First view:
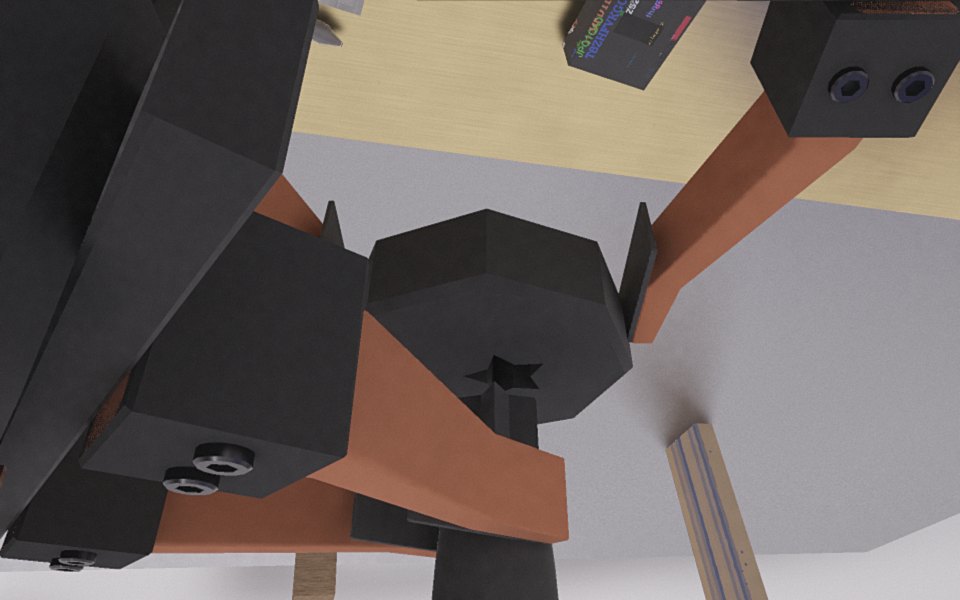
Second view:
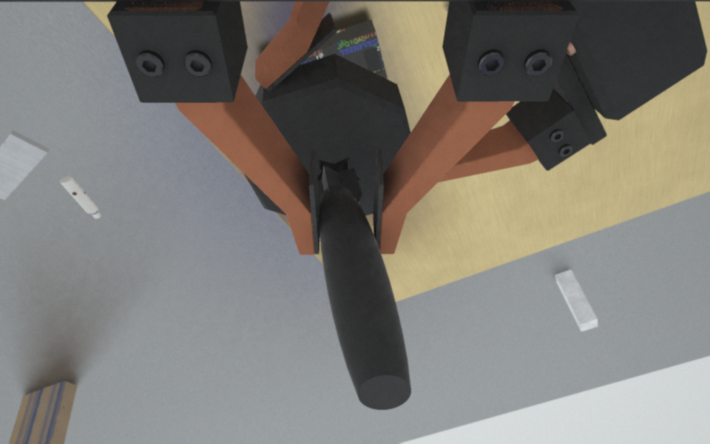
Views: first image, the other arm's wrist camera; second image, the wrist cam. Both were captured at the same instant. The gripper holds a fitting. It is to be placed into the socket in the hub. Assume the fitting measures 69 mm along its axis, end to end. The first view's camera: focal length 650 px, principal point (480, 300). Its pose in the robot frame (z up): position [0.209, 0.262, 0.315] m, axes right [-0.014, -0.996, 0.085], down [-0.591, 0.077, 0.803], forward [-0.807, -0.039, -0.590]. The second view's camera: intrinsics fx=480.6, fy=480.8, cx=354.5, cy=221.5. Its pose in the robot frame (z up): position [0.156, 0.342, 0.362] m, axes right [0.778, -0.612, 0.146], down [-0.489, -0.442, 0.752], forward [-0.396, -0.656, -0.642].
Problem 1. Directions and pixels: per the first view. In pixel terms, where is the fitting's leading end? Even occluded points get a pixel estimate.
(495, 404)
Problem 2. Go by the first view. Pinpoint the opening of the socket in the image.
(506, 376)
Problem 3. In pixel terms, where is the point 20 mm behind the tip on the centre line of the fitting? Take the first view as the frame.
(495, 506)
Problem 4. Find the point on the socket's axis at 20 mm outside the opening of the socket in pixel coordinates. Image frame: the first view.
(508, 475)
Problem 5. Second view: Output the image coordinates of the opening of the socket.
(335, 175)
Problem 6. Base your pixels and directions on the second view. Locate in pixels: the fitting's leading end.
(334, 183)
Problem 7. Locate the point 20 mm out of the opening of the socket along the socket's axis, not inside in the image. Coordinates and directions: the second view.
(339, 219)
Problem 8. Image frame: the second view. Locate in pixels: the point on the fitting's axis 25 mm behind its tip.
(347, 239)
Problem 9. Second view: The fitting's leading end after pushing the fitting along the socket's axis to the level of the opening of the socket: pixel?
(332, 169)
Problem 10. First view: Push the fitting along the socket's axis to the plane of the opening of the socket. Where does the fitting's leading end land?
(495, 373)
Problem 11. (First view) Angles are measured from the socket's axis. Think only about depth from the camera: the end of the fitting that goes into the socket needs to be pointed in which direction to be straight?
Toward the camera
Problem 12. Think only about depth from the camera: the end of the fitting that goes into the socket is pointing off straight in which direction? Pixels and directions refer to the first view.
Away from the camera
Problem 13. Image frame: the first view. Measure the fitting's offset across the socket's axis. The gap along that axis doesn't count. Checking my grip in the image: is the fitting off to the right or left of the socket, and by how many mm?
Left, 2.2 mm
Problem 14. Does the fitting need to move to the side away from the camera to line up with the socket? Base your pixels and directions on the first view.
Yes
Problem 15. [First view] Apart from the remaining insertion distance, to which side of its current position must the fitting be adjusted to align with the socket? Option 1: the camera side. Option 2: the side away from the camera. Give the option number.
2
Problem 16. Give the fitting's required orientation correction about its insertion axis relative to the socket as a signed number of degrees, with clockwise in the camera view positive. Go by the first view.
-16.5°
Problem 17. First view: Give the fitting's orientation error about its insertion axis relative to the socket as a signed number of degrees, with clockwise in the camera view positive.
16.5°
